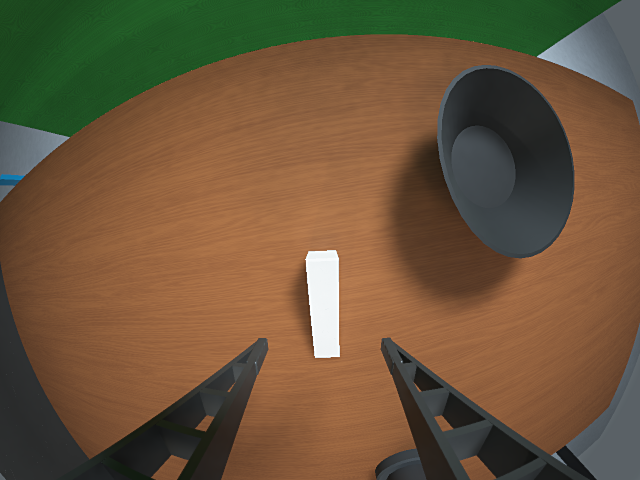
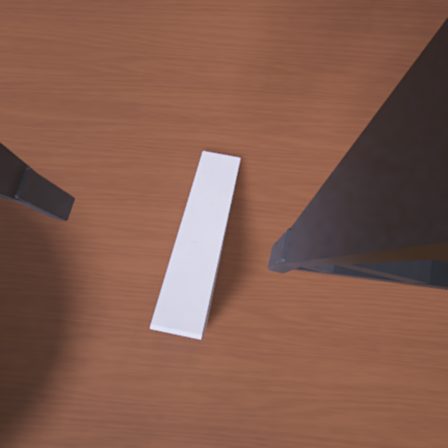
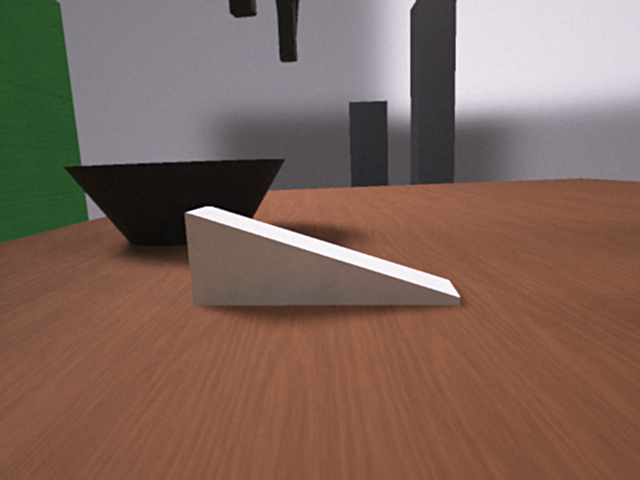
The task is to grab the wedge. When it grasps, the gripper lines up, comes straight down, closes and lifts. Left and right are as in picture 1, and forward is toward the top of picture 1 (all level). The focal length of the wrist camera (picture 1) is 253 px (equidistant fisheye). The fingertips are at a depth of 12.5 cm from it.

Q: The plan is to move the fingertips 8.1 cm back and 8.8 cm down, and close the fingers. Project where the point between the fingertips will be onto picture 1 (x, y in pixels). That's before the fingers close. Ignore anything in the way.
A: [323, 372]

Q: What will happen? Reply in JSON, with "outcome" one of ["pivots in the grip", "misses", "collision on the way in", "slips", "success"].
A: {"outcome": "misses"}
